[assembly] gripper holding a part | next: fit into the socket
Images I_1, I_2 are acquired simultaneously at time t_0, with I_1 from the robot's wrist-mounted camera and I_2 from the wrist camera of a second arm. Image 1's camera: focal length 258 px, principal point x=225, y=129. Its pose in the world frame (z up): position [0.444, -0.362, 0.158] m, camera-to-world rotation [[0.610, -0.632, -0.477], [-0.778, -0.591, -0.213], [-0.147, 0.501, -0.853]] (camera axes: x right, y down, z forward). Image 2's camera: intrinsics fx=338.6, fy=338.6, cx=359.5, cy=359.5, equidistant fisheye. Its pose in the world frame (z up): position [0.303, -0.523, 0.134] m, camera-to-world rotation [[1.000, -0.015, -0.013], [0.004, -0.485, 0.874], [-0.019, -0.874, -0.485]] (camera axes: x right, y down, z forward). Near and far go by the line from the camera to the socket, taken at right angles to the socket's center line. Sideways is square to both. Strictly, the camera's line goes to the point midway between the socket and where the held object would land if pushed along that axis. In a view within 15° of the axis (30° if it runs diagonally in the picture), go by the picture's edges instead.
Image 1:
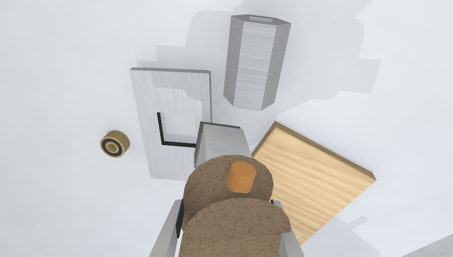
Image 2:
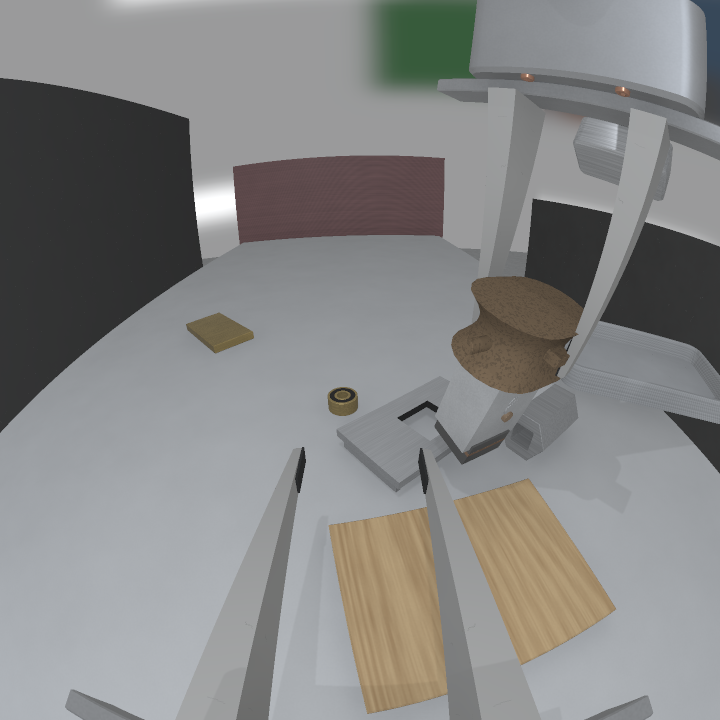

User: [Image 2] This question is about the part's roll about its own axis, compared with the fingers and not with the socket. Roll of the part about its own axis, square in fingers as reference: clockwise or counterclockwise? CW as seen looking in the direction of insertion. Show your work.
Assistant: Across its tip, its midline runs from x=453, y=421 to x=479, y=456
Square in the fingers, that would run from x=449, y=423 to x=482, y=454
So it's rolled about 12° clockwise
So: Clockwise
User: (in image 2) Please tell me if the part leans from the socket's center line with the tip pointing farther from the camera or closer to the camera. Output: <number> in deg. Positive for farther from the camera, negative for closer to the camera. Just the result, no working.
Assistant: +8
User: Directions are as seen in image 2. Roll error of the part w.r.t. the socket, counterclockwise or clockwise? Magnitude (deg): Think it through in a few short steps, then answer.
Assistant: Across its tip, its midline runs from x=453, y=421 to x=479, y=456
Matched to the socket, that would run from x=449, y=423 to x=482, y=454
So it's rolled about 12° clockwise
So: 12° clockwise
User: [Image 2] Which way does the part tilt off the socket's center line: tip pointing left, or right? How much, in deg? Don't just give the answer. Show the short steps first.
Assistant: Tip at x=465, y=438
50 mm back along its center line: x=506, y=366
If it were straight, that would be at x=482, y=352
The difference has a component of 23.7 px right
At about 2.26 px/mm, that's 23.7 / 2.26 = 10.5 mm
Its rear end leans asin(10.5 / 50) = 12° that way, so its tip points left
So: 12° left
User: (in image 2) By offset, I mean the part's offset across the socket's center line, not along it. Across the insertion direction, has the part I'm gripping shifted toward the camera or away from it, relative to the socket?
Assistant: It has shifted toward the camera.
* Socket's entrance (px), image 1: x=177, y=130
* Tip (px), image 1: x=216, y=140
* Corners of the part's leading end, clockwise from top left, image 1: x=201, y=121, x=238, y=126, x=230, y=157, x=195, y=153
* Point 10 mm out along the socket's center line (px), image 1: x=172, y=138
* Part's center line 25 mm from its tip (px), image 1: x=219, y=163
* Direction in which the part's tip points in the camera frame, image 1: [-0.10, -0.50, 0.86]
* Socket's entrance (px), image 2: x=428, y=419
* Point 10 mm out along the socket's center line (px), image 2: x=430, y=405
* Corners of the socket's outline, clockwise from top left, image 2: x=396, y=417, x=427, y=400, x=460, y=420, x=430, y=440
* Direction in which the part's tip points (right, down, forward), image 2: [-0.14, 0.76, 0.64]
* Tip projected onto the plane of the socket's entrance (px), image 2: x=464, y=445
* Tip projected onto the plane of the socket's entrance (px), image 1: x=217, y=136
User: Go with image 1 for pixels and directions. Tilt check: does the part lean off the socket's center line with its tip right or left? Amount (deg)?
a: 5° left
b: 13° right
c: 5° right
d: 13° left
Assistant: d
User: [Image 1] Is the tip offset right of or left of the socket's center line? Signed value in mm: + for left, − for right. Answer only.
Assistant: -26.2
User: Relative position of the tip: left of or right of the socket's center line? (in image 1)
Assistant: Right
